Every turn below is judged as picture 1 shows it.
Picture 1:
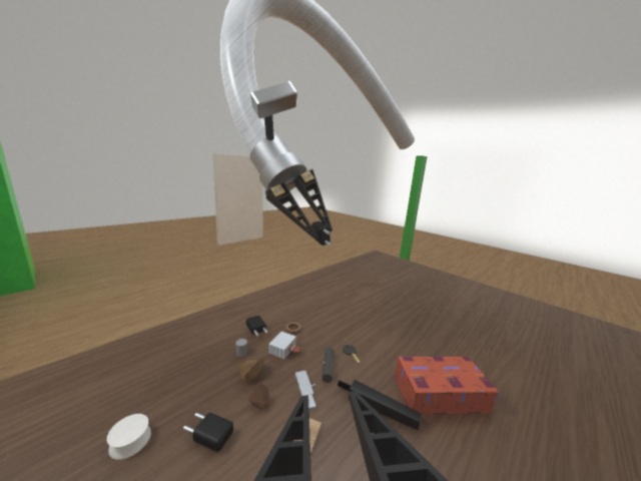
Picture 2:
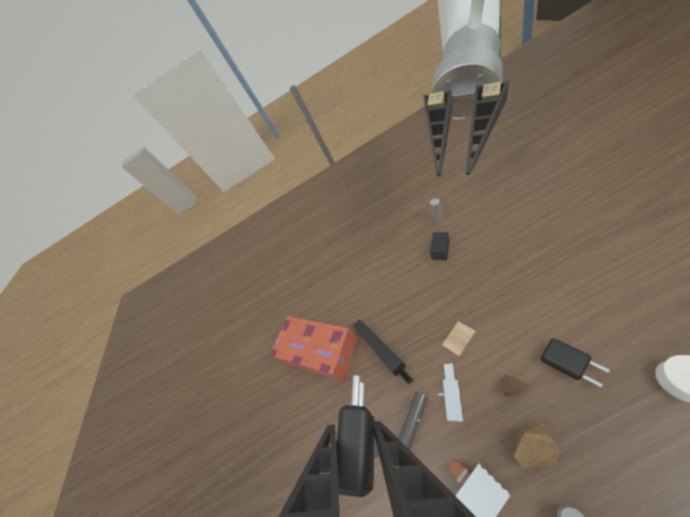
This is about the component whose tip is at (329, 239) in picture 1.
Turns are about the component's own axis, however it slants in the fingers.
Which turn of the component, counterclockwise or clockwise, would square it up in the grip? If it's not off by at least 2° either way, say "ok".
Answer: counterclockwise
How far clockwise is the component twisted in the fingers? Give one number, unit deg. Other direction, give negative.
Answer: 13
